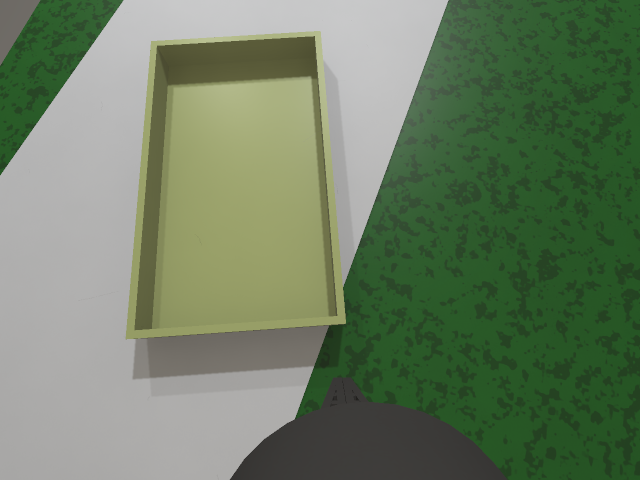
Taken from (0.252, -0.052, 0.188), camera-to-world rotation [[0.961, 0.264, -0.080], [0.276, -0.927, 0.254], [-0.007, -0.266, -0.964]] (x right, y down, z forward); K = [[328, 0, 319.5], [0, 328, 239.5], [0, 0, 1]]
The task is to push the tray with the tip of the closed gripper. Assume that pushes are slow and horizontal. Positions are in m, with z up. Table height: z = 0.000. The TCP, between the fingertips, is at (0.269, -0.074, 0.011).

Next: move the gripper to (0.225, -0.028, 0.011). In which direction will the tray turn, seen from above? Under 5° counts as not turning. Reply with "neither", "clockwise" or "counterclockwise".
neither

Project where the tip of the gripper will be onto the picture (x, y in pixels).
(286, 272)

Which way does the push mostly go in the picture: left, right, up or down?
up

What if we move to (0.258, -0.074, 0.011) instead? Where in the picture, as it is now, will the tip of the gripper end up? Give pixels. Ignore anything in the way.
(320, 377)

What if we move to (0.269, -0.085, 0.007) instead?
(336, 405)

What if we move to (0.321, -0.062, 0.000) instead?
(443, 388)
